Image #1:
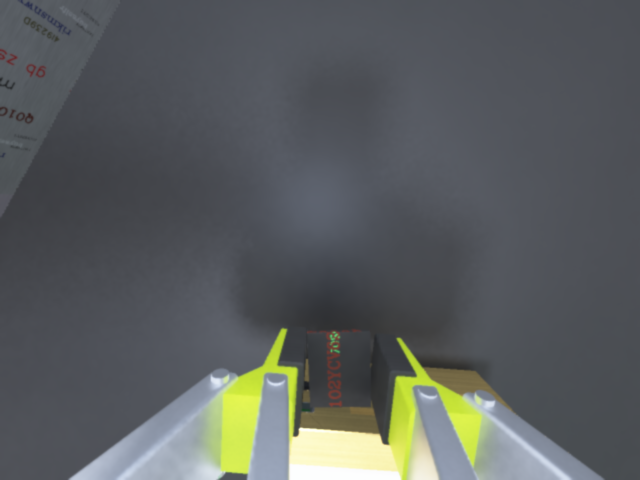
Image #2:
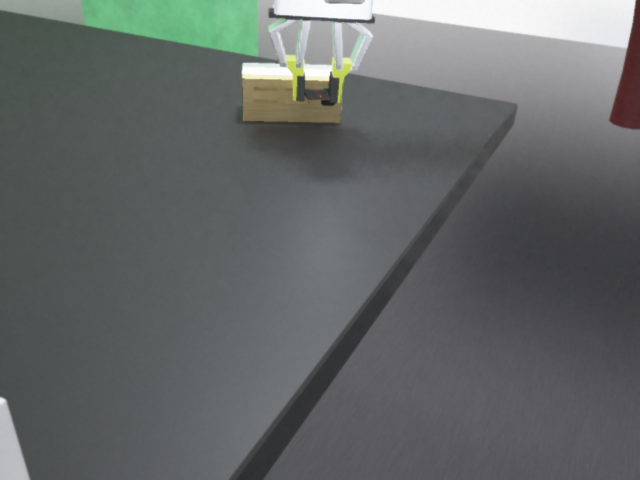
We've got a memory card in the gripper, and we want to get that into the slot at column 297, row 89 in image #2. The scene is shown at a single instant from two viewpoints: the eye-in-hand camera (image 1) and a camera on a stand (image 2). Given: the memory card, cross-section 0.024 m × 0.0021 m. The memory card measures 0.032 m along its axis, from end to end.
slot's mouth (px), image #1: [382, 412]
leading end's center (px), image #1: [340, 405]
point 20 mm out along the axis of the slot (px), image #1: [387, 366]
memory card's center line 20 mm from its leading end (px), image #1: [339, 359]
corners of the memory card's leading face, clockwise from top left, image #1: [310, 404], [370, 403], [370, 407], [310, 408]
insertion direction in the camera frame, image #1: [-0.07, 0.99, 0.13]
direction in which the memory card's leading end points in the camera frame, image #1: [0.04, 0.99, 0.17]
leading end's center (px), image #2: [313, 90]
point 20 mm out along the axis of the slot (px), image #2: [298, 95]
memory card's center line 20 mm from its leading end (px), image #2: [316, 95]
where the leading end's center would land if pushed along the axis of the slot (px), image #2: [313, 89]
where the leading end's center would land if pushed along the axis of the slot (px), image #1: [339, 411]

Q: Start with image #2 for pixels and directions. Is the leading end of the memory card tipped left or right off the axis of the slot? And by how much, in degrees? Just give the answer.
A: 7 deg left

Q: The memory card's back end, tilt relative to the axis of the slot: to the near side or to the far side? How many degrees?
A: 1 deg to the near side
